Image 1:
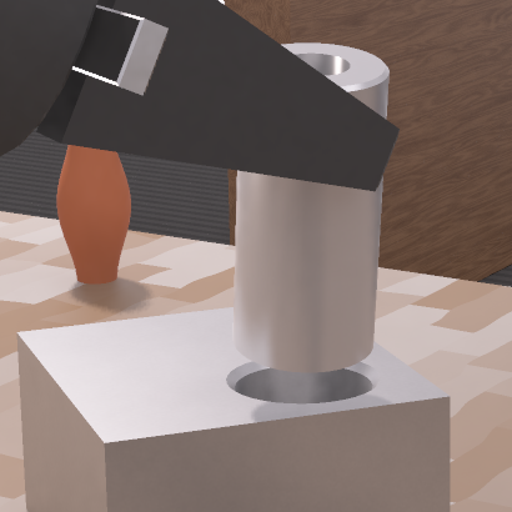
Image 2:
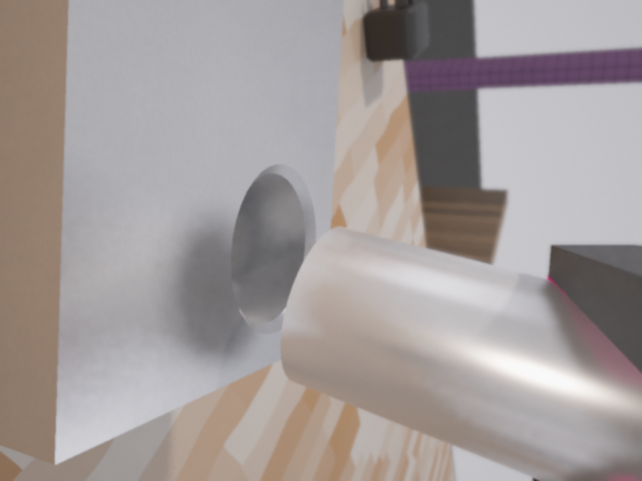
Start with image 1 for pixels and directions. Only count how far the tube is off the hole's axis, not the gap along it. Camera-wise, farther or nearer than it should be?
Nearer
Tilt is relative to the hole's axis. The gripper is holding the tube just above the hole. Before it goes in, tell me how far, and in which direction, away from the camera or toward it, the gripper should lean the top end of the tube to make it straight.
9 degrees, away from the camera
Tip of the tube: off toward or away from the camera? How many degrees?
Away, 9°
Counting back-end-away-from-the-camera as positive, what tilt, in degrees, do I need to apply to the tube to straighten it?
9 degrees
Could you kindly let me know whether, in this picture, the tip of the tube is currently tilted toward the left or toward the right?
The tip is tilted toward the left.
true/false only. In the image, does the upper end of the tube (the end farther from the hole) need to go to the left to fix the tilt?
true
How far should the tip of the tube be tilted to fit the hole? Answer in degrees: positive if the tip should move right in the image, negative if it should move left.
+3°
